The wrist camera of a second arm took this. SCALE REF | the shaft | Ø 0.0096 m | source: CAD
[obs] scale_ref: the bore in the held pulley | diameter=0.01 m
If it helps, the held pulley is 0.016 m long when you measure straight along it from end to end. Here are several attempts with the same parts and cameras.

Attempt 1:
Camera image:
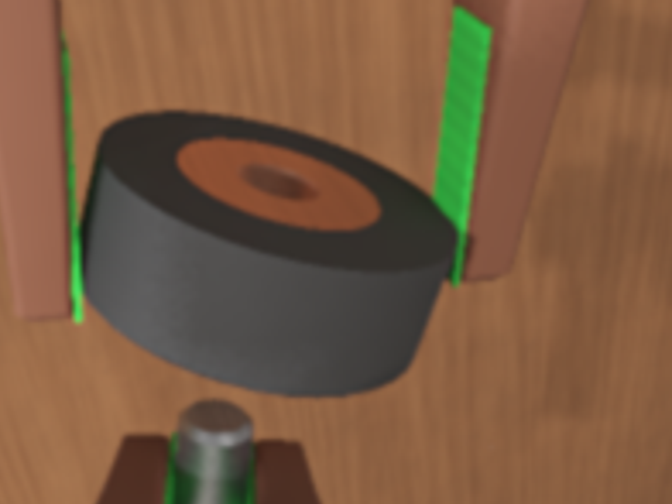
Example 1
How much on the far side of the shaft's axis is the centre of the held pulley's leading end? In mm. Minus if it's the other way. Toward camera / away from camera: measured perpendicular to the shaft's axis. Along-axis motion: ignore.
+3.0

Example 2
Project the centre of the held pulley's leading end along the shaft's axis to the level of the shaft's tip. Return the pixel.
(234, 403)

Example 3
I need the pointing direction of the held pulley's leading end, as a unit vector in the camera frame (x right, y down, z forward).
[-0.23, 0.88, 0.41]

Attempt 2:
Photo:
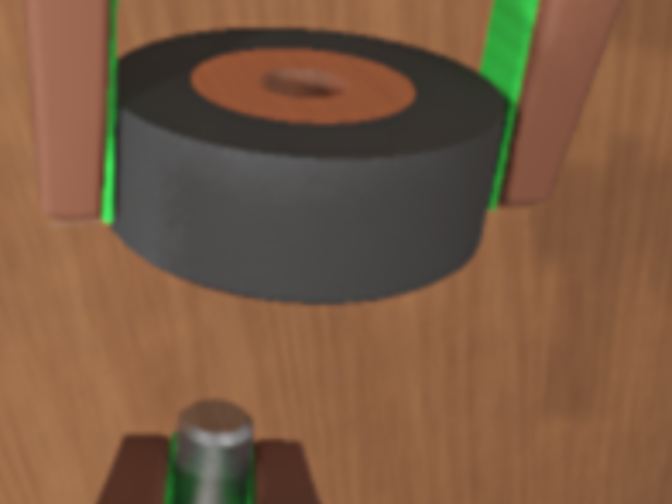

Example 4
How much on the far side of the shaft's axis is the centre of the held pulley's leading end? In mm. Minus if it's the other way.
+1.8

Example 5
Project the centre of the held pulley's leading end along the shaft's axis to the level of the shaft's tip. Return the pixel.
(269, 413)

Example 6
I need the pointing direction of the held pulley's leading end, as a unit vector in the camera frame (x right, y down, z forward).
[-0.03, 0.89, 0.46]

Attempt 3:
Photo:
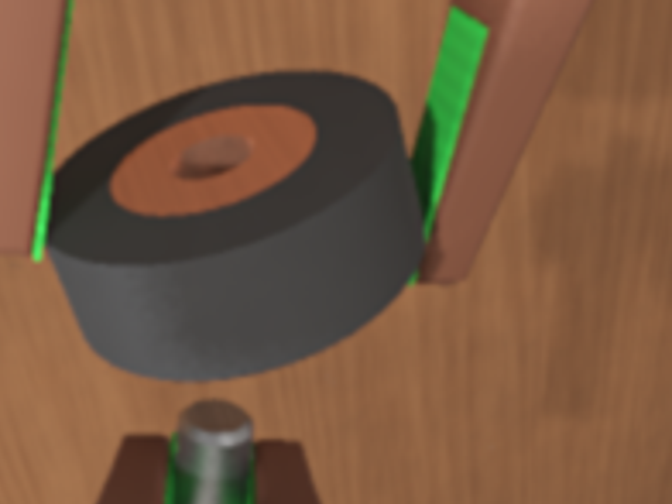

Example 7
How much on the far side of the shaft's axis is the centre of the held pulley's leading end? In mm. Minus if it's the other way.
+3.9

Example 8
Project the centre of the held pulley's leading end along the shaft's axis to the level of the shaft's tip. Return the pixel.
(236, 399)

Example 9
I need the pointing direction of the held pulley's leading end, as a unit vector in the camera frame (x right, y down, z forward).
[0.29, 0.82, 0.49]

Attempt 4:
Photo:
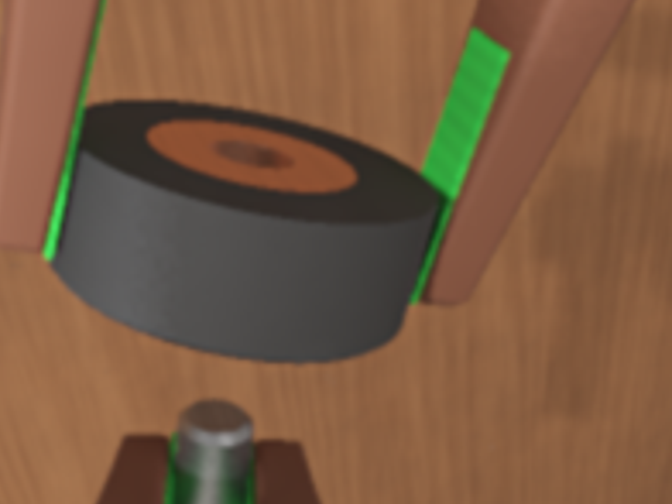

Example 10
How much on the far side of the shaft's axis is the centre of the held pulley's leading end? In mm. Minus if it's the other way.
+1.3

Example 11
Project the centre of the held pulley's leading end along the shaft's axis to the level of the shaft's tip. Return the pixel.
(214, 409)

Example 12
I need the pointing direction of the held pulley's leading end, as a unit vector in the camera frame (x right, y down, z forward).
[-0.18, 0.92, 0.35]

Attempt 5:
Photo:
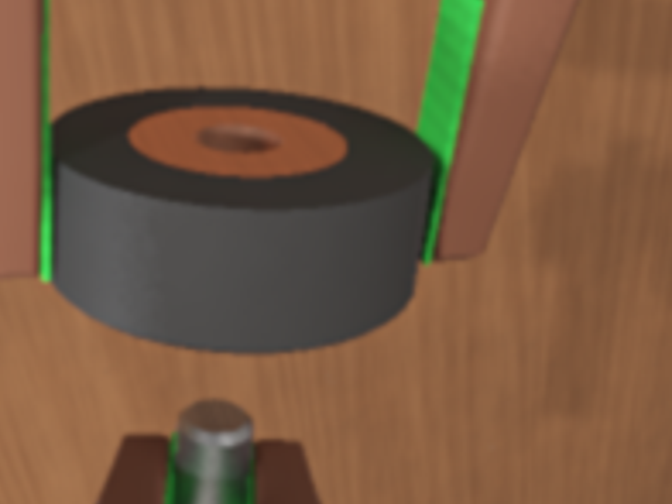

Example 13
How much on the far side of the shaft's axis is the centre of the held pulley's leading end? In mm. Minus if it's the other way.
+0.1

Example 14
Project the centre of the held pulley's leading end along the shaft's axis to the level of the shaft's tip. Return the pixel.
(217, 415)

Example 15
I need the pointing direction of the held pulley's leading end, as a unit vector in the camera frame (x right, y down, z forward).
[-0.04, 0.92, 0.40]

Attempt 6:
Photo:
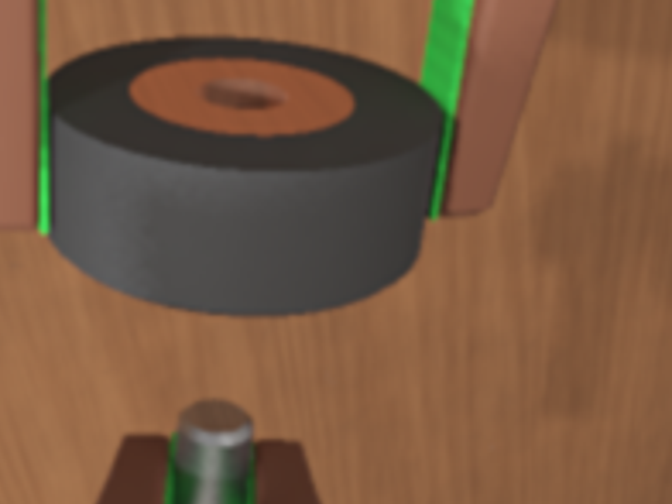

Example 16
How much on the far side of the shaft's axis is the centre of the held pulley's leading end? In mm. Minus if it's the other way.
0.0

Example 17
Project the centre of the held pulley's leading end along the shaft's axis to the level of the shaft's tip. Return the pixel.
(216, 415)

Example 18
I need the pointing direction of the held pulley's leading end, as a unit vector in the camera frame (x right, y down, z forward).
[-0.05, 0.89, 0.45]

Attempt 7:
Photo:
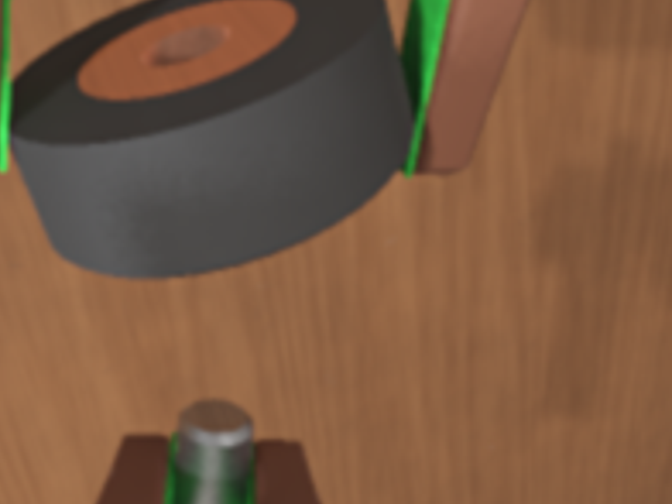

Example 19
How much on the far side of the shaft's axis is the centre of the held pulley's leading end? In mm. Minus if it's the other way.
+0.9

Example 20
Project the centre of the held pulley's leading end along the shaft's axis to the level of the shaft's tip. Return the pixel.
(208, 410)

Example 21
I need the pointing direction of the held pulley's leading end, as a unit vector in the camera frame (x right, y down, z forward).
[0.30, 0.83, 0.47]

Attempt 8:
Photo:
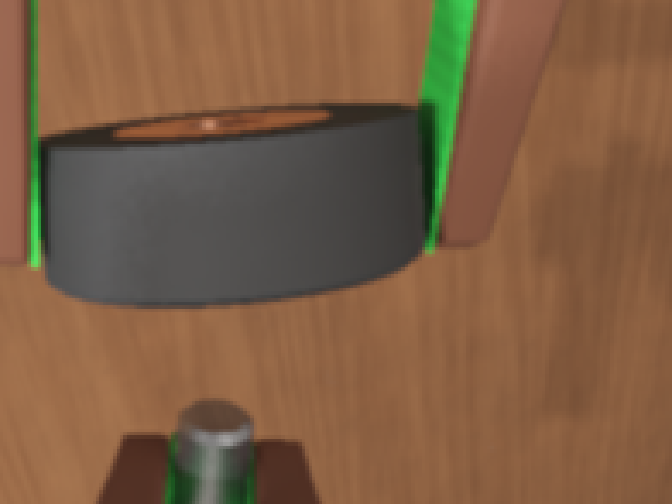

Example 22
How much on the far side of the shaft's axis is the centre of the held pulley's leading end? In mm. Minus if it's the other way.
-2.4

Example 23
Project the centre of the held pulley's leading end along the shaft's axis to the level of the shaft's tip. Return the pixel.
(219, 427)

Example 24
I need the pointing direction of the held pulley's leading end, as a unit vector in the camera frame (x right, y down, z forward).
[0.09, 0.98, 0.18]
